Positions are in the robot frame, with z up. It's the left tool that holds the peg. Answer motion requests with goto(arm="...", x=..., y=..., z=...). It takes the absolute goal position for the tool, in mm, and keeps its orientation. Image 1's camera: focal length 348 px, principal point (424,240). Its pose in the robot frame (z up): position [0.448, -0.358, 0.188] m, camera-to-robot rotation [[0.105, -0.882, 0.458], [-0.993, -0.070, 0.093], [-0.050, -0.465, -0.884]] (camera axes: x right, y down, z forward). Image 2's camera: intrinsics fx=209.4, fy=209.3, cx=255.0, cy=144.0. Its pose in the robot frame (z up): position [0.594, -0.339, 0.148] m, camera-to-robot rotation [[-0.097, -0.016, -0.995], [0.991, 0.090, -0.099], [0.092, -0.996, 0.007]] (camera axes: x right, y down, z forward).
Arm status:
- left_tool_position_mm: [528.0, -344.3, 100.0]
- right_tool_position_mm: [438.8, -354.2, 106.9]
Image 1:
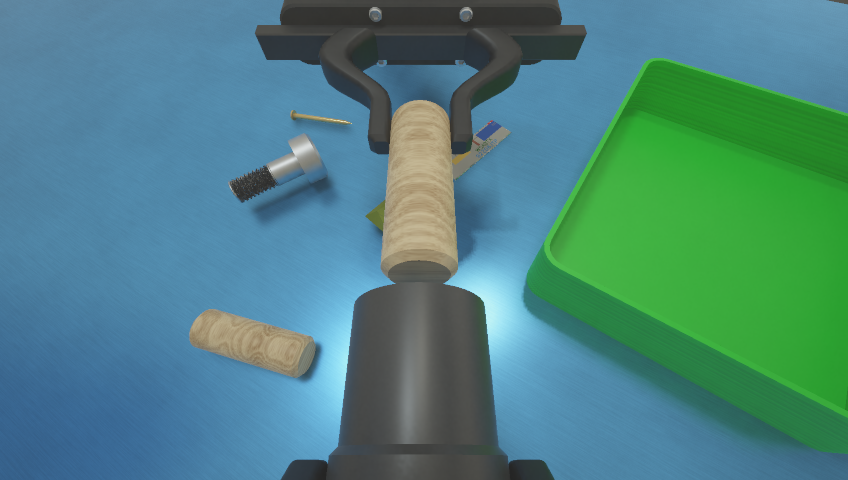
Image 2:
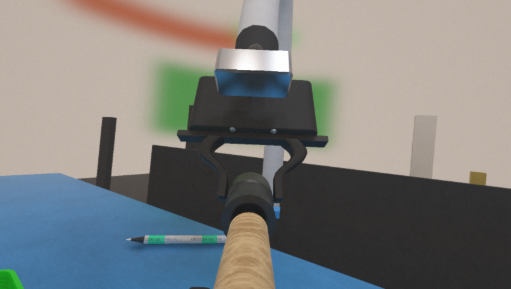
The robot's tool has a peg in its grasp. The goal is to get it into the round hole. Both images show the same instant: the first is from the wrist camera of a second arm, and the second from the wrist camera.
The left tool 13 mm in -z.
goto(arm="left", x=528.0, y=-344.3, z=87.0)
